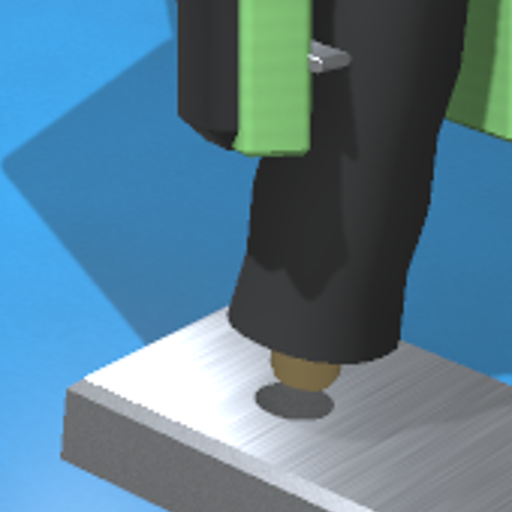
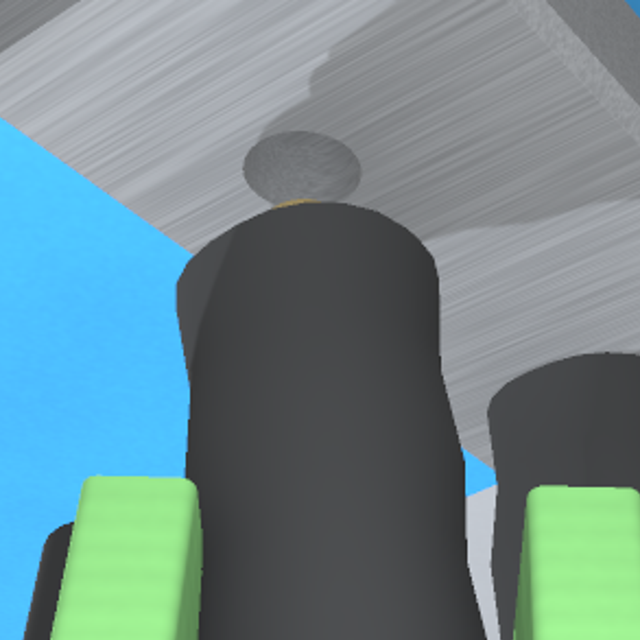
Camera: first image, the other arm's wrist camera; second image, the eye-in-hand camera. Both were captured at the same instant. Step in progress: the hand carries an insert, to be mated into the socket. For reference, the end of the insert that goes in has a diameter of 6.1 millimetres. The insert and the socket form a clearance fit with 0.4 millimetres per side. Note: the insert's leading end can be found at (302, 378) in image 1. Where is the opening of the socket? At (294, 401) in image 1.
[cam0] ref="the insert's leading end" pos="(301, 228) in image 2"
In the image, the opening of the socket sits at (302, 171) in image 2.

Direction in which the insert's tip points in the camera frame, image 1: [-0.11, 0.92, 0.39]
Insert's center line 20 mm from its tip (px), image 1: (347, 166)
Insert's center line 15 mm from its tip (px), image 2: (321, 438)
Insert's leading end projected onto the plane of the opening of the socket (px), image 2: (302, 187)
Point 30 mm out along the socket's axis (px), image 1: (333, 88)
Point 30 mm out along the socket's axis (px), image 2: (287, 636)
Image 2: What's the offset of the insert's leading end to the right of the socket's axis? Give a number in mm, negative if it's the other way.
0.1
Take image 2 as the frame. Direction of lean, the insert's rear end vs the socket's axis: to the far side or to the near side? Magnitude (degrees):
Near side, 4°
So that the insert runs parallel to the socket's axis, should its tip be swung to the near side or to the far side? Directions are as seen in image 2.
Near side
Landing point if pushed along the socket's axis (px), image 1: (298, 408)
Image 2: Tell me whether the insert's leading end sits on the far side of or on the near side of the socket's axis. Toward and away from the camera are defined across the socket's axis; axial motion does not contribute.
Far side
